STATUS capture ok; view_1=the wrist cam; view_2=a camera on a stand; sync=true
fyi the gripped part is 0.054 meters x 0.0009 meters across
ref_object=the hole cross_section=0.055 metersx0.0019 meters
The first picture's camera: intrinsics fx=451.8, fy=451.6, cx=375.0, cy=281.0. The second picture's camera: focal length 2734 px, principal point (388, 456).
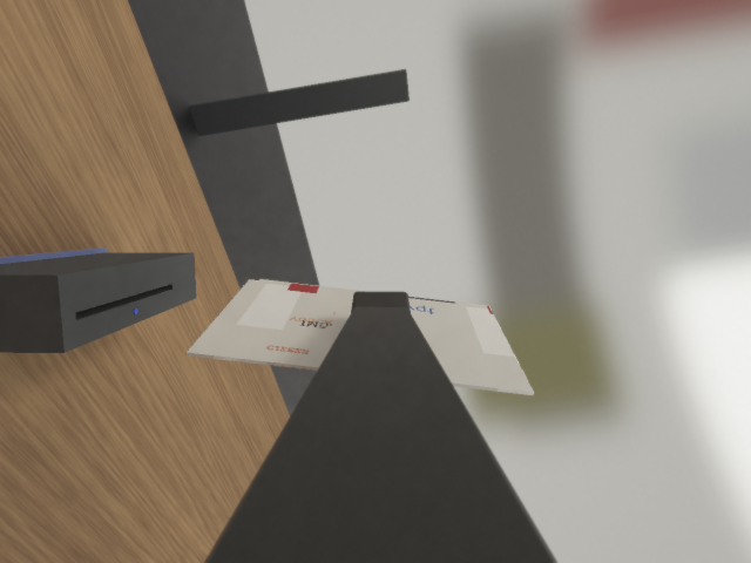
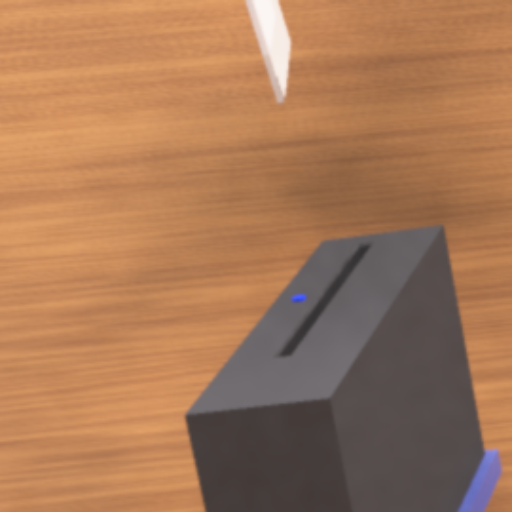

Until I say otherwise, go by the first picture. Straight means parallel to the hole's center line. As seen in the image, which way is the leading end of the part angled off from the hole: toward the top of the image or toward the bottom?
top
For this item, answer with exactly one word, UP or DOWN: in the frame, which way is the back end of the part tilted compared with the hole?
DOWN
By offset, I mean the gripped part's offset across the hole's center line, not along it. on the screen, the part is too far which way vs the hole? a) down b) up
a
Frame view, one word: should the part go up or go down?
up
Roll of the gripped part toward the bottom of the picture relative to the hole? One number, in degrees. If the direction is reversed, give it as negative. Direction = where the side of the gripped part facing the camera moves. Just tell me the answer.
+13
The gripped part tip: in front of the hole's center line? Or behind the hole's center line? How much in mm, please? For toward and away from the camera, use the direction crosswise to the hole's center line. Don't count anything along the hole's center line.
7.5 mm in front
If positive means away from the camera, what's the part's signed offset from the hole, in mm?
-7.5 mm
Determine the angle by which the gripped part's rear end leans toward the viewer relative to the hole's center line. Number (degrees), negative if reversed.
-1
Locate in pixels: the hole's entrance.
(134, 298)
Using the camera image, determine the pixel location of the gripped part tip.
(224, 309)
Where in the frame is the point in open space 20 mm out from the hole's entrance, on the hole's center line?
(196, 299)
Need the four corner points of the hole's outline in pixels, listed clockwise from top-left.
(77, 312), (172, 284), (172, 289), (78, 319)
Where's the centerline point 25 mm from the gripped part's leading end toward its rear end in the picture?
(306, 319)
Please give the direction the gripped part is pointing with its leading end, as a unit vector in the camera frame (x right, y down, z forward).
[-0.99, -0.12, -0.01]
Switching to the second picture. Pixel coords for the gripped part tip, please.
(285, 72)
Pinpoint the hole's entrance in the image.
(326, 296)
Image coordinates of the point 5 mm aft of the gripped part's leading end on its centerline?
(274, 38)
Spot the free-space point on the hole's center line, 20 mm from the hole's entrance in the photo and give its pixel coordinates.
(299, 161)
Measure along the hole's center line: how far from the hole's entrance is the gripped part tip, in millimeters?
31.3 mm
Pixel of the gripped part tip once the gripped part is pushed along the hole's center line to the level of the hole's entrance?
(326, 282)
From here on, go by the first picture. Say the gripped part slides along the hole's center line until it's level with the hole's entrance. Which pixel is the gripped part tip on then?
(120, 309)
